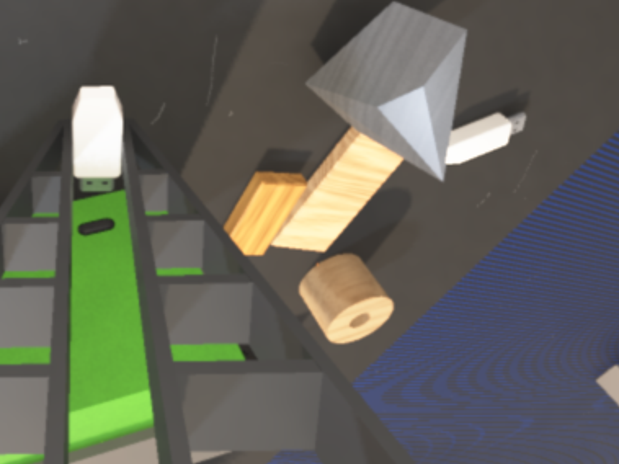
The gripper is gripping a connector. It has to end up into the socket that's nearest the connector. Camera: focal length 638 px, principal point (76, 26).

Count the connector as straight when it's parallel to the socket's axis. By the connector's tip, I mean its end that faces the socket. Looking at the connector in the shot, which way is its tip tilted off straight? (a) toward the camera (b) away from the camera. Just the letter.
b

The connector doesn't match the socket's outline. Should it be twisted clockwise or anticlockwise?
anticlockwise

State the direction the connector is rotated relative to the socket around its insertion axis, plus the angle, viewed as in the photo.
clockwise, 15°

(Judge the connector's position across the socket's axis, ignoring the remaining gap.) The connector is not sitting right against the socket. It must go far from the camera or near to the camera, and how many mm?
Far from the camera, by 1.1 mm.
